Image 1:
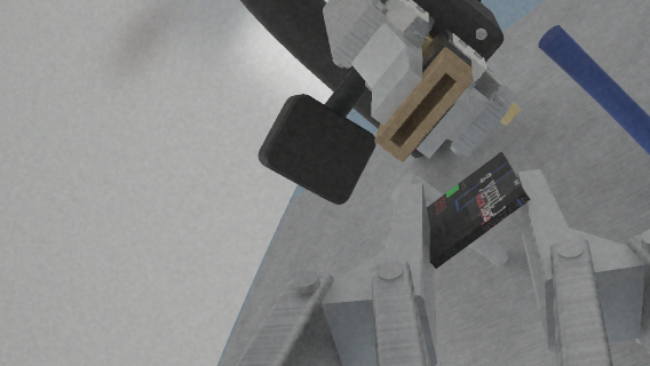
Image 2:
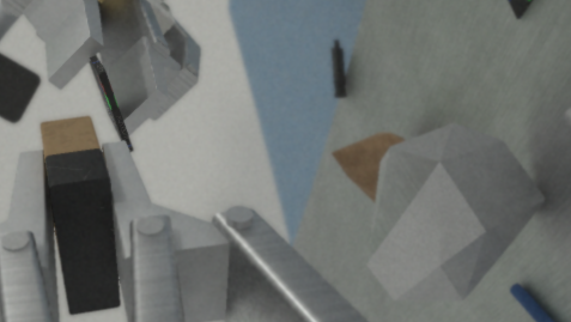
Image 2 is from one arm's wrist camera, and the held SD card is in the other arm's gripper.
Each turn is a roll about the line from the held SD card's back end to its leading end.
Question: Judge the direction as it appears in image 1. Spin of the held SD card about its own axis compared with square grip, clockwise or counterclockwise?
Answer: Counterclockwise
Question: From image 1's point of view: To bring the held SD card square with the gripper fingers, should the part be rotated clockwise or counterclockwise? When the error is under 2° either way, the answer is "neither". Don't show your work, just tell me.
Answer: Clockwise
